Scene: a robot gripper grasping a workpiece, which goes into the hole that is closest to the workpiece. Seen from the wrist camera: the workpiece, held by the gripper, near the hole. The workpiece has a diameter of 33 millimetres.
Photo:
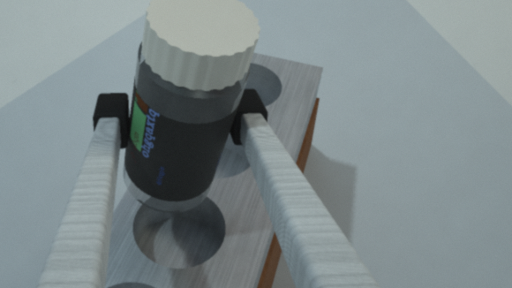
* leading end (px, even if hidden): (166, 177)
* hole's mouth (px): (178, 226)
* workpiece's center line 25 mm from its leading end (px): (176, 133)
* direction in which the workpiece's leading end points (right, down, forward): [-0.12, 0.69, 0.72]
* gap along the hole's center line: 22 mm
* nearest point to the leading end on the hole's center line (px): (178, 192)
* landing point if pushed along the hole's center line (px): (168, 211)

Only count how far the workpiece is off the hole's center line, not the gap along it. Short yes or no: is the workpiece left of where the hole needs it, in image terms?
Yes

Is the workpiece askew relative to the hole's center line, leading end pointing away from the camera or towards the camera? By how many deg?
2.4° away

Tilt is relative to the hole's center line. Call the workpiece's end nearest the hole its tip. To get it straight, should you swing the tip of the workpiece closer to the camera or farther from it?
closer

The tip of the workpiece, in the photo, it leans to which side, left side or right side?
left

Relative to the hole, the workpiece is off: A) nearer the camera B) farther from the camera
B

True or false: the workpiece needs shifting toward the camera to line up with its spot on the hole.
True
